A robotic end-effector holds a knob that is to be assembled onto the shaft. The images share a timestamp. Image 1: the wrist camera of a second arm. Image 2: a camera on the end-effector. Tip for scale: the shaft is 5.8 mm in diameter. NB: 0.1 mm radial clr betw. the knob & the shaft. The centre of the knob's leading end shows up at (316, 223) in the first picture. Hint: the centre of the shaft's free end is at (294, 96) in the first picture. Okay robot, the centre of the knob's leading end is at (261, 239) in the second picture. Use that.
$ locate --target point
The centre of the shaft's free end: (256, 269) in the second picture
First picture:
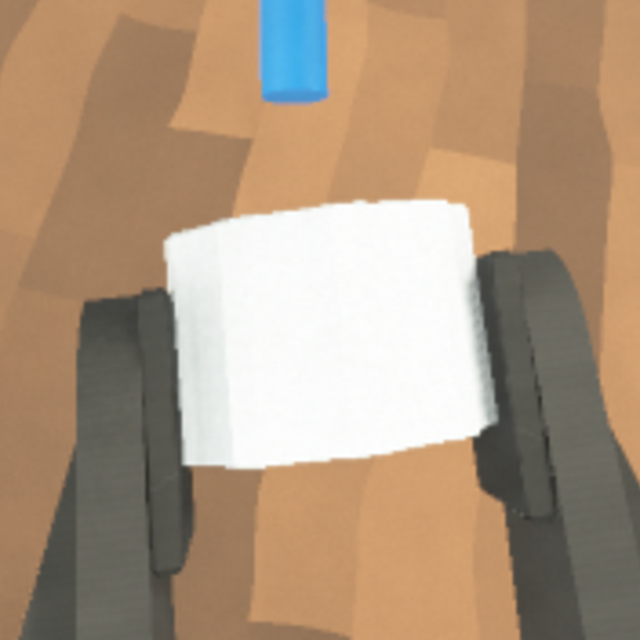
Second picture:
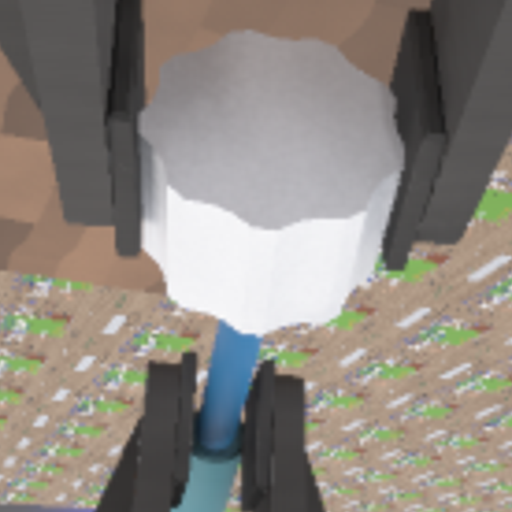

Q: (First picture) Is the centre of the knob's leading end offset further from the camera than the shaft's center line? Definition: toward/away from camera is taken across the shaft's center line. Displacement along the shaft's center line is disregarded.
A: no

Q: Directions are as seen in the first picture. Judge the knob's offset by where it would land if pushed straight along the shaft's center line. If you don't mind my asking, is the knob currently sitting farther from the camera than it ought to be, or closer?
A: closer

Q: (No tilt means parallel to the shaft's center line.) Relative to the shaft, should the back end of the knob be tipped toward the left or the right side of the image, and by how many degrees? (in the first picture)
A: Toward the left side, 5 degrees

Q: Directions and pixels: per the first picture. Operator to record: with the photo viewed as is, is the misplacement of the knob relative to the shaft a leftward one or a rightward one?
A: Rightward
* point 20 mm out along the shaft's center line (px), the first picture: (298, 340)
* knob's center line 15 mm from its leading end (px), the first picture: (337, 428)
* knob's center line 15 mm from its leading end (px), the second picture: (274, 131)
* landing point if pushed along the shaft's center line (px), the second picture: (245, 303)
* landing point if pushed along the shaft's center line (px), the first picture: (313, 83)

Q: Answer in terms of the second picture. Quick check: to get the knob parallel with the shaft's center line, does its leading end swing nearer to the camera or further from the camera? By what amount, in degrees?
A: nearer, 1°
